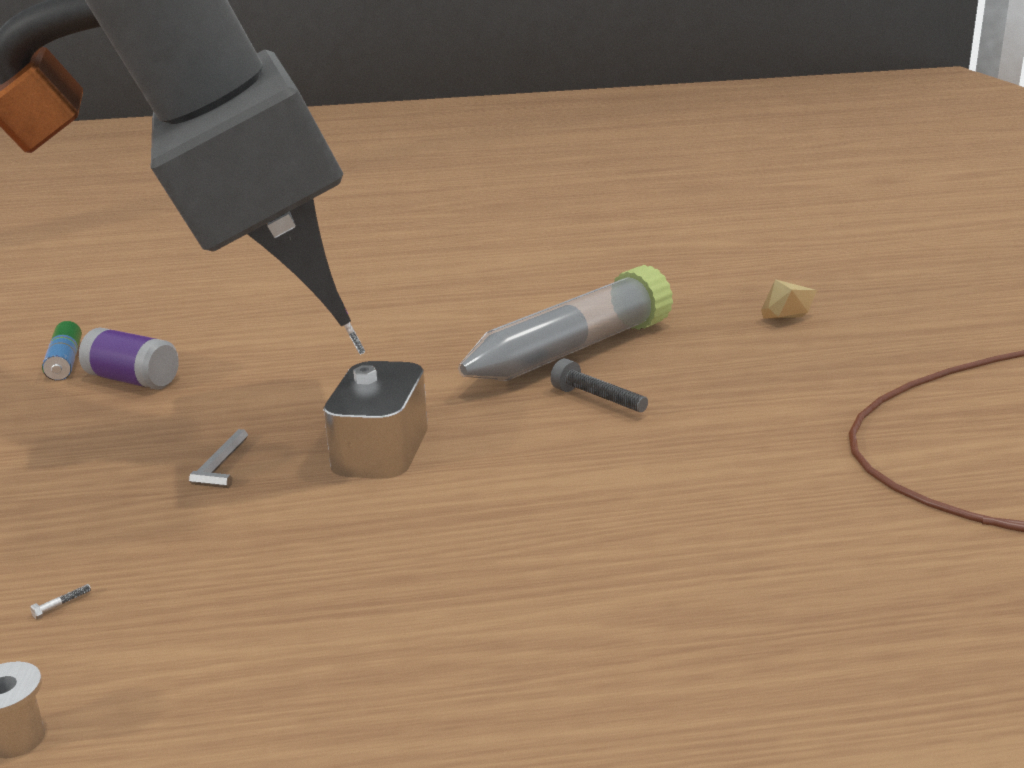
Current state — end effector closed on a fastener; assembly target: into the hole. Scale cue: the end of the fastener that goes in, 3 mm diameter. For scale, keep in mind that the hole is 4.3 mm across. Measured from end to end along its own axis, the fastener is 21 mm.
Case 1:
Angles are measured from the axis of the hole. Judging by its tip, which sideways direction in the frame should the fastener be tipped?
Left
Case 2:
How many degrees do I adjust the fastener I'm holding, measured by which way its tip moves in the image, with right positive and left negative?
-21°
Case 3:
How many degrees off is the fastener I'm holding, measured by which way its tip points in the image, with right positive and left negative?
21°
